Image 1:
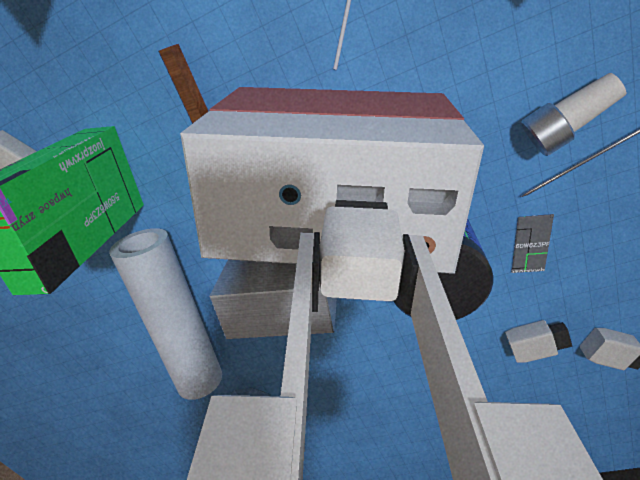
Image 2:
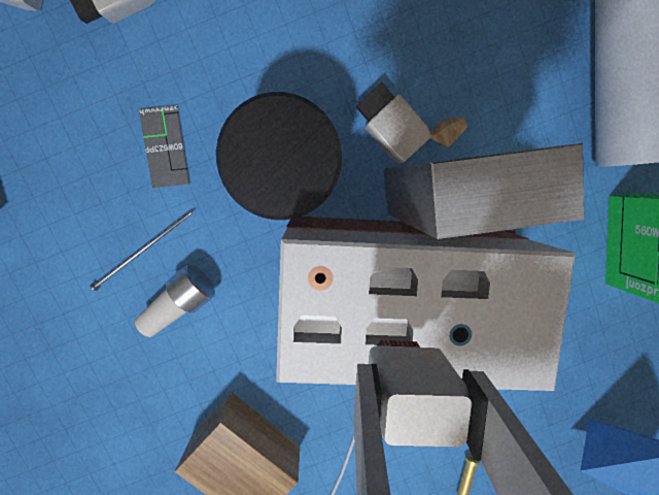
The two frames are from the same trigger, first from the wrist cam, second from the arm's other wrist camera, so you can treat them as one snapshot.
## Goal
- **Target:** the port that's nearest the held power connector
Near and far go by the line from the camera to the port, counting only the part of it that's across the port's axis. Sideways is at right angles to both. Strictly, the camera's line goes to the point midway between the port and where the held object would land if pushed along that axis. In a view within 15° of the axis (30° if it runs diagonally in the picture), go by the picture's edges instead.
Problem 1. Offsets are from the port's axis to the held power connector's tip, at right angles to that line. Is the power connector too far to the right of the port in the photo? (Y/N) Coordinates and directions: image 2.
N

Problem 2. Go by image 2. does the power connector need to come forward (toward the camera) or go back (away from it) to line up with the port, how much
forward, 1.4 mm
